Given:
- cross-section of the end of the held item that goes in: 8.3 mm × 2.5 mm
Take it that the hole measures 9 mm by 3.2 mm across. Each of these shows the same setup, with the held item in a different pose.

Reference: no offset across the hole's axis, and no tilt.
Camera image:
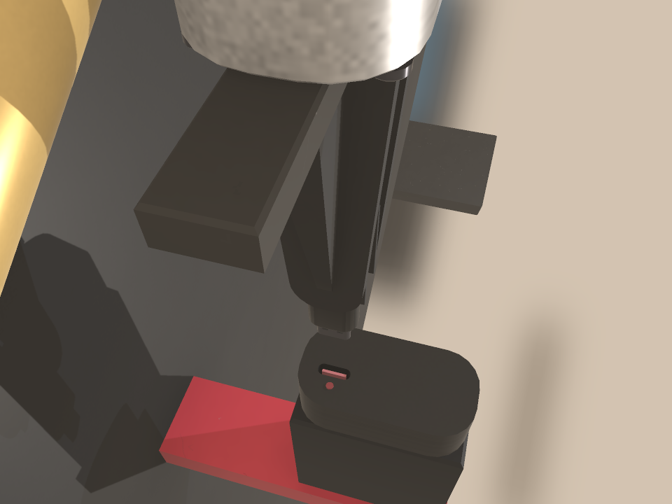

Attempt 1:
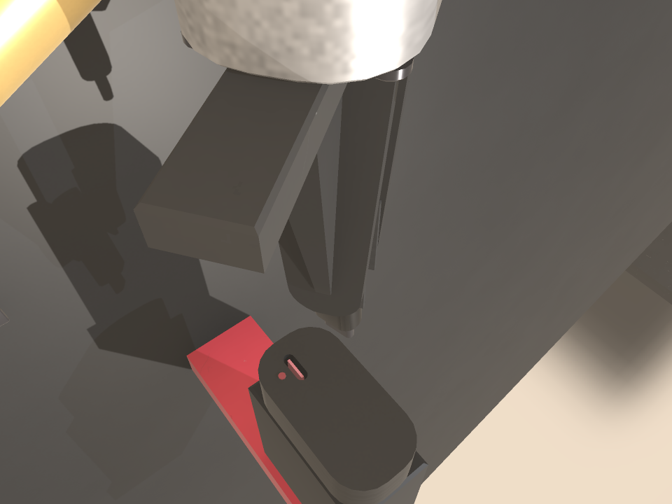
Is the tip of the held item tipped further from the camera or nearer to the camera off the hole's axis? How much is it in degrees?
further, 2.4°
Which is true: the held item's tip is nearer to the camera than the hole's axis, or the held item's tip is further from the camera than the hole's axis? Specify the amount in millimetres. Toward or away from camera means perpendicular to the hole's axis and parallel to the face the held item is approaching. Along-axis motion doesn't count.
nearer, 0.8 mm
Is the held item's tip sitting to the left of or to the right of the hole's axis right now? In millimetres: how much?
right, 11.7 mm
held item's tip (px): [339, 327]
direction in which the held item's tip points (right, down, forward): [0.05, 0.58, 0.81]

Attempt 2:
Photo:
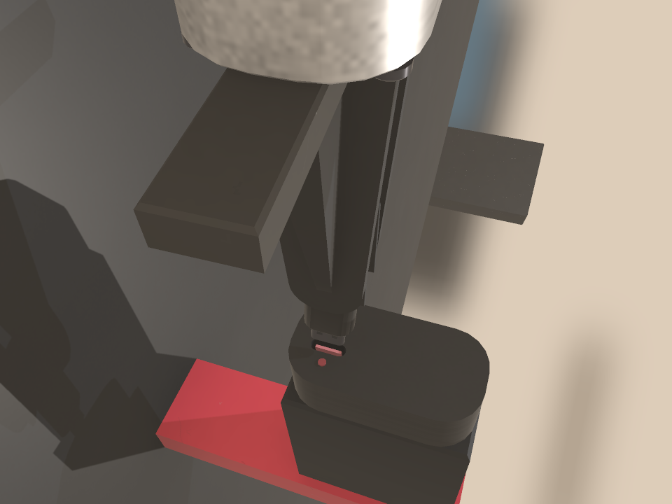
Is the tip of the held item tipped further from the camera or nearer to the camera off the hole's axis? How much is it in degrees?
nearer, 1.6°
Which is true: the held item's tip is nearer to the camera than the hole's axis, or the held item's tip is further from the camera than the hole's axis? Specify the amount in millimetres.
further, 0.3 mm
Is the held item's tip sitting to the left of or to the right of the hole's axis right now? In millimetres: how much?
right, 0.1 mm
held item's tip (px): [327, 338]
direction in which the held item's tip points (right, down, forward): [-0.06, 0.66, 0.75]

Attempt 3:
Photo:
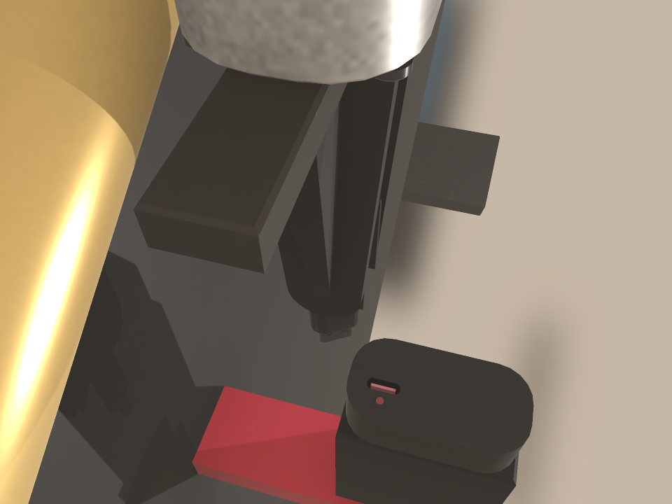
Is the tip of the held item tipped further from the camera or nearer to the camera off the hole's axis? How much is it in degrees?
nearer, 1.5°
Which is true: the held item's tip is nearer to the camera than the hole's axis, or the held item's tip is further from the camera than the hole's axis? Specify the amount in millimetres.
further, 2.8 mm
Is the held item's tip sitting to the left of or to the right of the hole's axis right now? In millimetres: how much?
left, 12.8 mm
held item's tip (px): [335, 335]
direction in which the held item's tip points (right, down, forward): [0.02, 0.64, 0.77]

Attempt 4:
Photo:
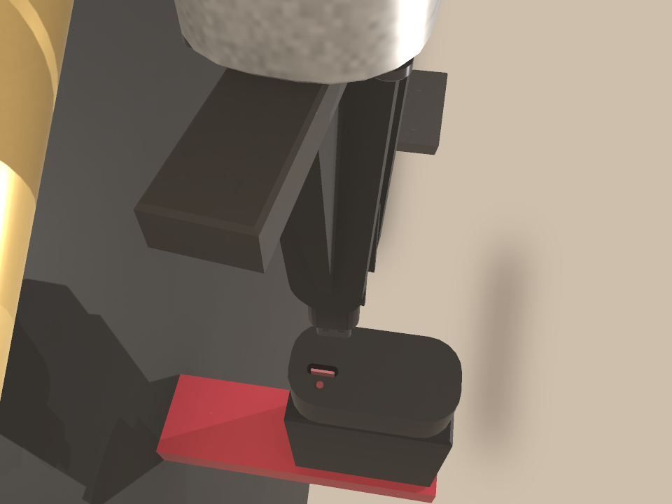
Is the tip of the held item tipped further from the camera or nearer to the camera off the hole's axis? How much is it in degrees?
nearer, 5.0°
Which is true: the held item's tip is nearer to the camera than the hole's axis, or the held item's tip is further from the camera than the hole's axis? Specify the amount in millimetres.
nearer, 0.9 mm
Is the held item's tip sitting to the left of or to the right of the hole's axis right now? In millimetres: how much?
right, 3.4 mm
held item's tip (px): [333, 333]
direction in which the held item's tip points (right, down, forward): [0.00, 0.62, 0.78]

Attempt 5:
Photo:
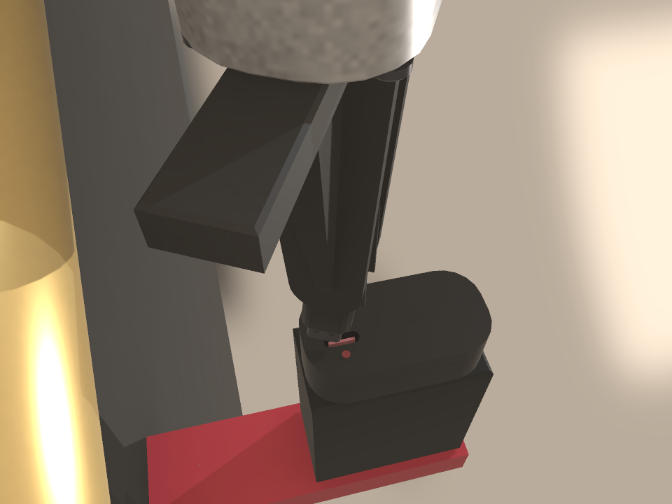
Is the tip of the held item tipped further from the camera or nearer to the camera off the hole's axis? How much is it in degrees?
nearer, 1.5°
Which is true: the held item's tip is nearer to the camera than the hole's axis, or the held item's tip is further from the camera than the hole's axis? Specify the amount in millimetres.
nearer, 0.6 mm
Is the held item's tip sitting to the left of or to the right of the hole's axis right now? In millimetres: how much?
left, 4.4 mm
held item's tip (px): [323, 336]
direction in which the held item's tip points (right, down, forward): [-0.11, 0.64, 0.76]
